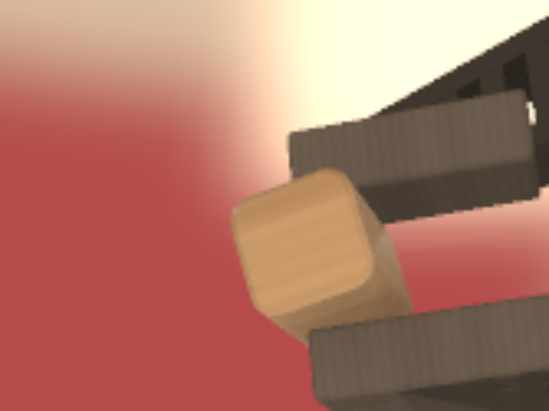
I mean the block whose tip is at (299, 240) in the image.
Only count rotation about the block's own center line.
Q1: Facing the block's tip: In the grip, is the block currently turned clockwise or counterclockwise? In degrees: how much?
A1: 10.2° counterclockwise

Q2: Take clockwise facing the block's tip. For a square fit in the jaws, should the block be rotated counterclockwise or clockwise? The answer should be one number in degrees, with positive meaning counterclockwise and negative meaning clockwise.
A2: -10.2

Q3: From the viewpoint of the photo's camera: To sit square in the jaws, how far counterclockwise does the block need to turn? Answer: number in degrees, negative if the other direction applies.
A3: -10.2

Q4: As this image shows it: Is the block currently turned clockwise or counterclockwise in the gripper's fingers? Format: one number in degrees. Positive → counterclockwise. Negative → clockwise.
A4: 10.2
